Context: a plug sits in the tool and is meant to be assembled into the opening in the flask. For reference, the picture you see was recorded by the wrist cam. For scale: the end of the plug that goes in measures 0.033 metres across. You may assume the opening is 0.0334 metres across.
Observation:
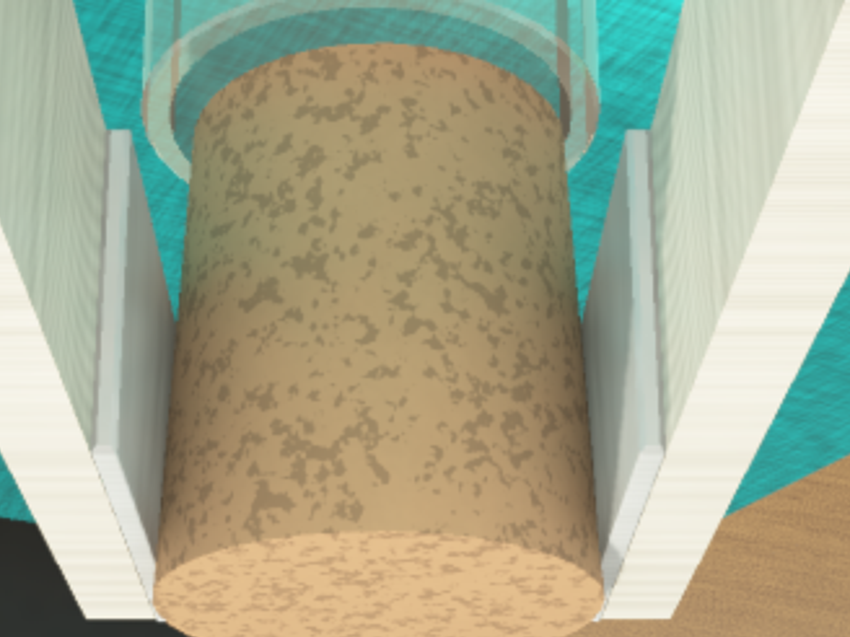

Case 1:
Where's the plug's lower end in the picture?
(378, 150)

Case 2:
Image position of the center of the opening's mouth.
(370, 126)

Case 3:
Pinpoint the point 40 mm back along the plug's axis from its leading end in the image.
(378, 605)

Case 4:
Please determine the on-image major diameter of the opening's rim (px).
401 px

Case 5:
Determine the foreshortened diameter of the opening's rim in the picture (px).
216 px

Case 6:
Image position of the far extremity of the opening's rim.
(370, 224)

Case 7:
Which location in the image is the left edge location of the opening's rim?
(170, 126)

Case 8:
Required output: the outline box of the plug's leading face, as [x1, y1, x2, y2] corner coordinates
[194, 43, 563, 238]

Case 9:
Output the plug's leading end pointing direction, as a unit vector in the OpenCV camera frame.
[0.00, -0.96, 0.29]

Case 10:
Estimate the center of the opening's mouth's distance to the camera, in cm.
16.3 cm

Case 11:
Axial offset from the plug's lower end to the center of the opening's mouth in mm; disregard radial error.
1.4 mm

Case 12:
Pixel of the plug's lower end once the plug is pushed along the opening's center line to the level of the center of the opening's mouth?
(378, 135)

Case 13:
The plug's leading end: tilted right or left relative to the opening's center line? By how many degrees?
0 degrees

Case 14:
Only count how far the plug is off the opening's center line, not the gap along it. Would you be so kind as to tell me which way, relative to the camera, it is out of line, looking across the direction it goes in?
Away from the camera

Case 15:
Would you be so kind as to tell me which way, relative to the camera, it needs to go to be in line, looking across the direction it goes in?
Toward the camera
